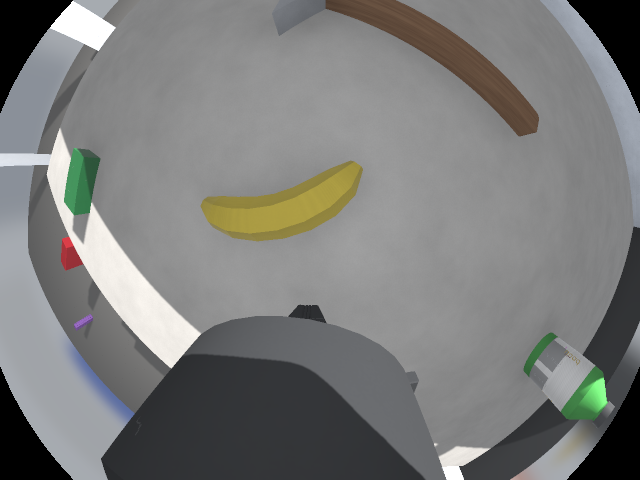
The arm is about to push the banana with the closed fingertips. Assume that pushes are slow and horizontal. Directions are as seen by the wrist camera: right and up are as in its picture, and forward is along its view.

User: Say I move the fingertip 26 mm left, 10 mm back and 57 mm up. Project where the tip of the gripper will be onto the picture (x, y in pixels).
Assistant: (261, 216)

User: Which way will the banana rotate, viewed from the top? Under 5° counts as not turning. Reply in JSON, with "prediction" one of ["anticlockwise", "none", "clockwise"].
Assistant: {"prediction": "clockwise"}
